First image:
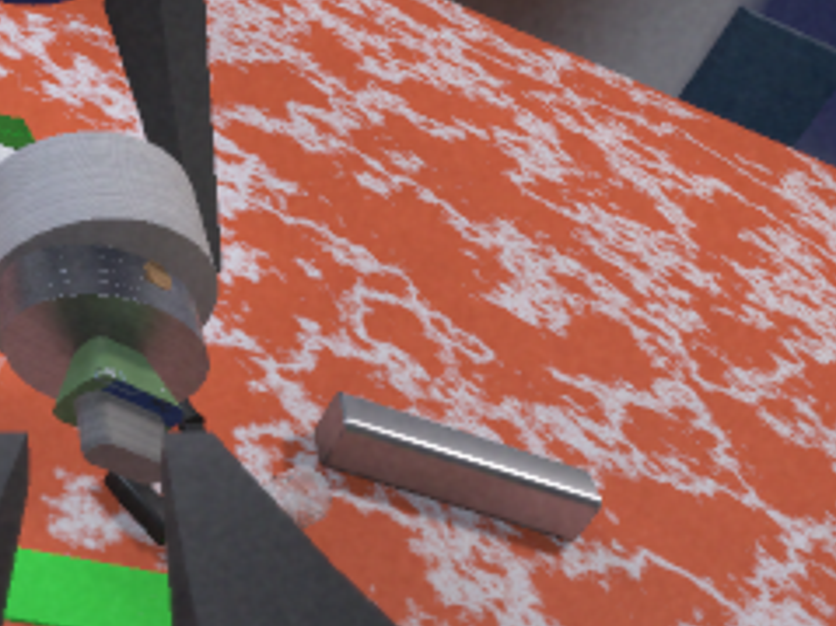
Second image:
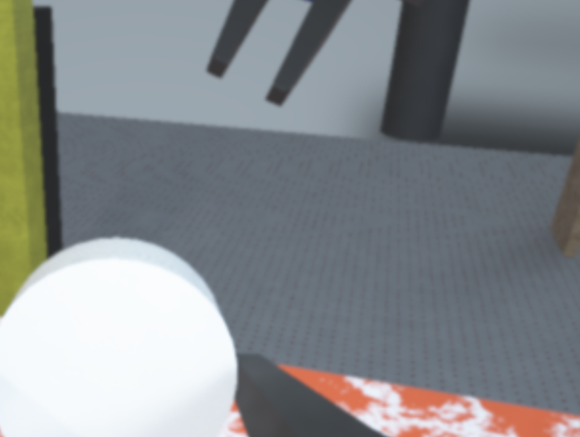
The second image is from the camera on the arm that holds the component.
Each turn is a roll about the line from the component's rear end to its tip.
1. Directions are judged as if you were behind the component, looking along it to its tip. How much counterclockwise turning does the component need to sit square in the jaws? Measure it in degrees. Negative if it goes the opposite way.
-19
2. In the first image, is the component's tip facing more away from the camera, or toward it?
Toward
